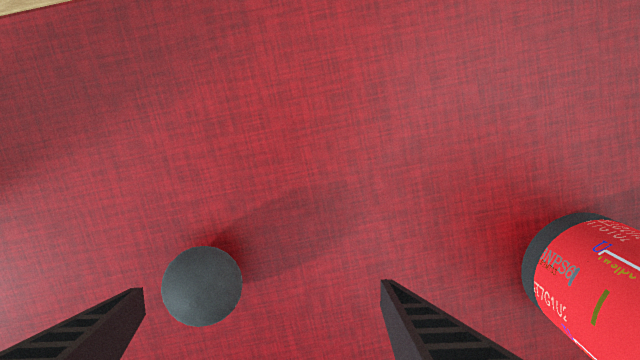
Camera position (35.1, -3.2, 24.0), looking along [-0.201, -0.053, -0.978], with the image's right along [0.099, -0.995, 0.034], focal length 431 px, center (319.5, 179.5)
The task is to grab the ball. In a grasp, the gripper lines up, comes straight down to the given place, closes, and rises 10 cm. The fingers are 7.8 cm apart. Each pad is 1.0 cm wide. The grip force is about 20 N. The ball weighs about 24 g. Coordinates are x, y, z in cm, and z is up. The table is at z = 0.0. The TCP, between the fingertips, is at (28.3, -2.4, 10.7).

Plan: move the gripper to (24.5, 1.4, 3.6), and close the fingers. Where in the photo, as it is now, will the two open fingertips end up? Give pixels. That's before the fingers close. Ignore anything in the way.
(118, 297) and (273, 291)

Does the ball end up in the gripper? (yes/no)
no

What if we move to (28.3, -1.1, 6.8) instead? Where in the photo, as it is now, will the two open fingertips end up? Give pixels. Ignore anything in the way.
(147, 253) and (334, 247)

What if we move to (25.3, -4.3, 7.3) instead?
(218, 330) and (401, 323)
